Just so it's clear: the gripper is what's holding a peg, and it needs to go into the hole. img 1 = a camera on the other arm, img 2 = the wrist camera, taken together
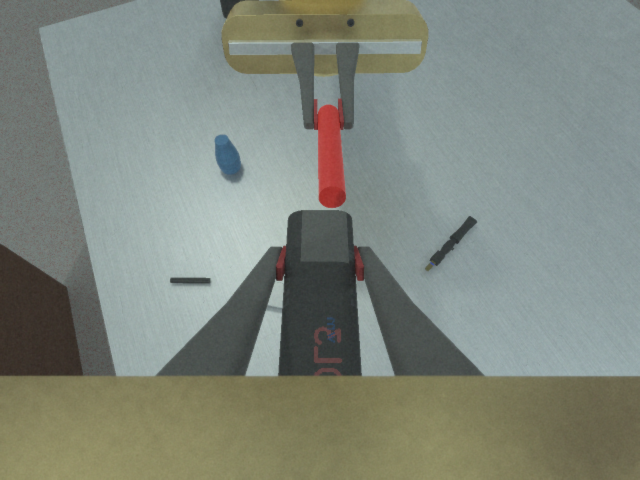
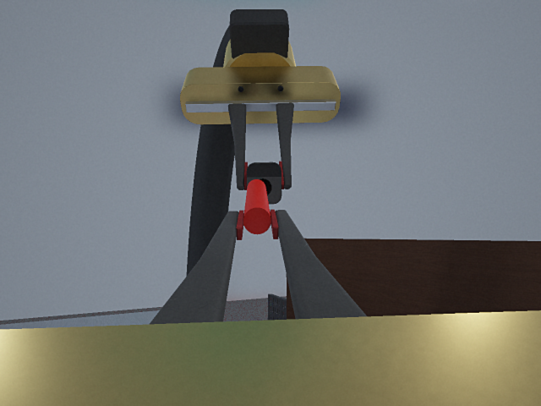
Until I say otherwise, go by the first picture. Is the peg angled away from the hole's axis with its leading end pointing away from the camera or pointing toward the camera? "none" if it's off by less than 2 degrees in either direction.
toward
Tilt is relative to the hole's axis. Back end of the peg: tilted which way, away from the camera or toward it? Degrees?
Away from the camera, 9°
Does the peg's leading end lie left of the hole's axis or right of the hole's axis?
right
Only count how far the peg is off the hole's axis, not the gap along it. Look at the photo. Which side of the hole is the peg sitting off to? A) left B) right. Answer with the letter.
B
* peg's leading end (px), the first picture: [332, 197]
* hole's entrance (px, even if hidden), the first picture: [322, 238]
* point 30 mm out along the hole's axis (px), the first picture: [322, 179]
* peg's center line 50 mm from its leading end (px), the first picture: [329, 133]
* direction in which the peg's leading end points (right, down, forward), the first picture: [0.01, 0.69, -0.72]
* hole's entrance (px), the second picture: [262, 187]
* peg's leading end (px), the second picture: [256, 188]
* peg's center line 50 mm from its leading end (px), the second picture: [257, 209]
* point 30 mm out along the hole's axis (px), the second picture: [263, 189]
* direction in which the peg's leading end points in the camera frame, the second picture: [-0.04, -0.22, 0.97]
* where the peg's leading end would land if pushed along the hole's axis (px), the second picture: [256, 187]
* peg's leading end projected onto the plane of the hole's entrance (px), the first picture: [333, 238]
